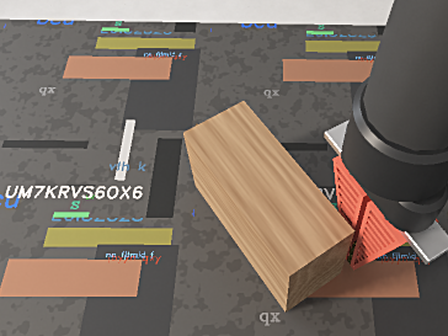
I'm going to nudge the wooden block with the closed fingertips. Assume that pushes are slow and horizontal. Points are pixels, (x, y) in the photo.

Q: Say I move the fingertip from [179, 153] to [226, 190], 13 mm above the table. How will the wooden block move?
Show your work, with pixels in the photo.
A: In the photo, it goes mostly right.
The center of mass is at [264, 205]. Projected to the push's height, it's at [264, 220].
The push's line passes through the center of mass.
Pushing right, through the center of mass, slides it with almost no turn.
Answer: It slides along with almost no turn.
